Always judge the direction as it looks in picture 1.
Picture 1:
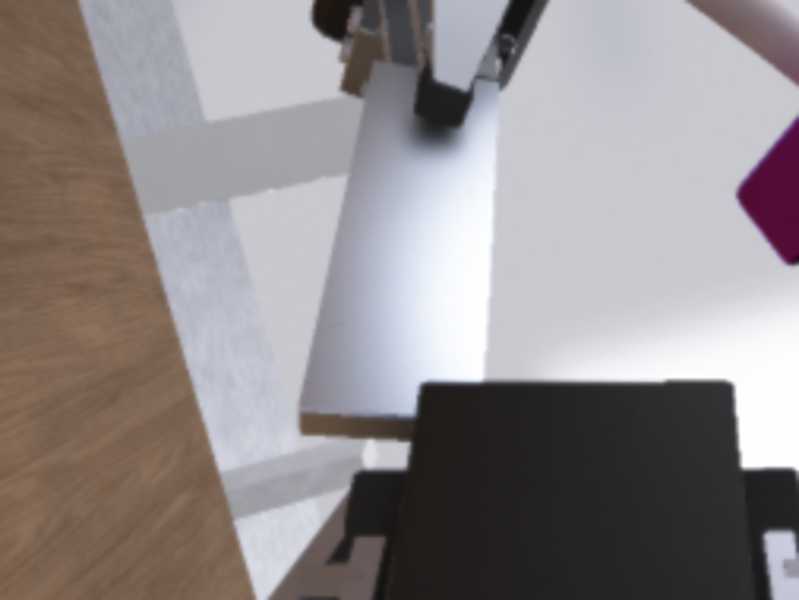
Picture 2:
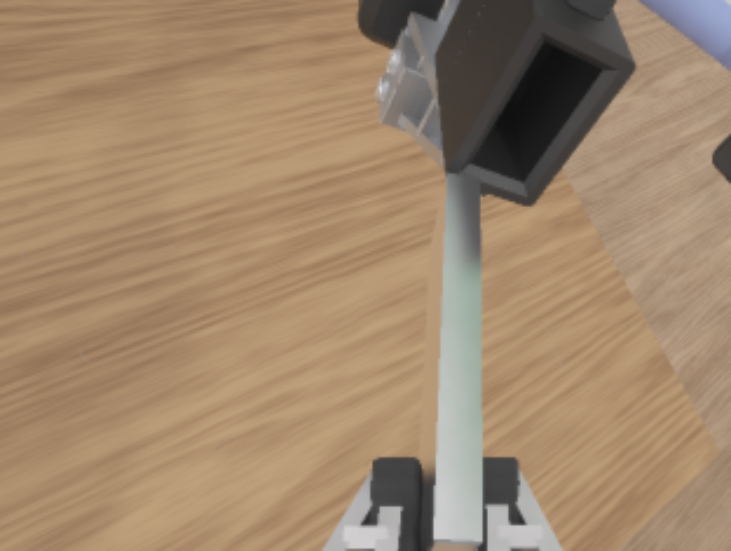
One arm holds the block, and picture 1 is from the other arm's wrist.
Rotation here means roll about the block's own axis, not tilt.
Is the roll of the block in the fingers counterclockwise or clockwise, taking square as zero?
Counterclockwise

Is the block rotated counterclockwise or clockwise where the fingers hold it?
Counterclockwise

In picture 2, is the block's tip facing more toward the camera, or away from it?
Away
